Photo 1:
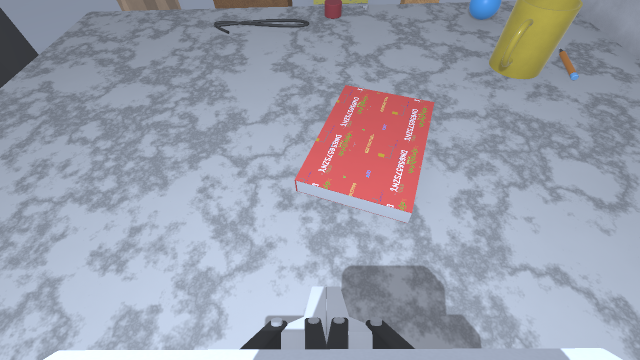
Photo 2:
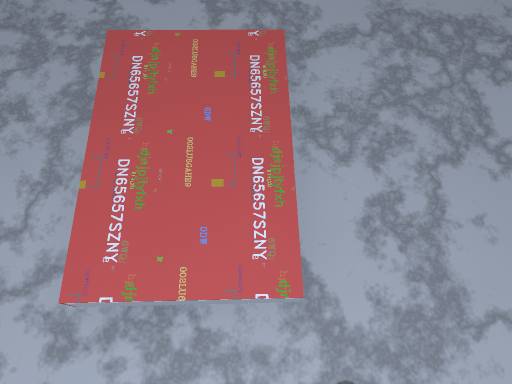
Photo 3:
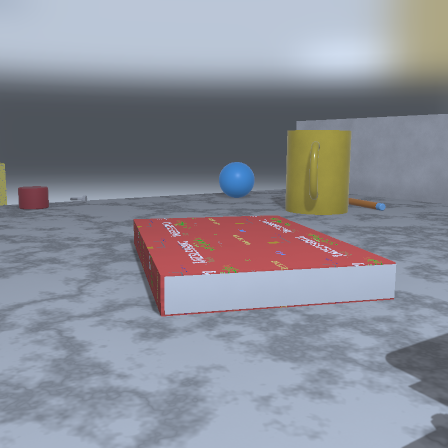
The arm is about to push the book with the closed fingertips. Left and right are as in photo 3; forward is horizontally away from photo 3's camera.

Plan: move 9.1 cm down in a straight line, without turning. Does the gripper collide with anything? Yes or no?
No
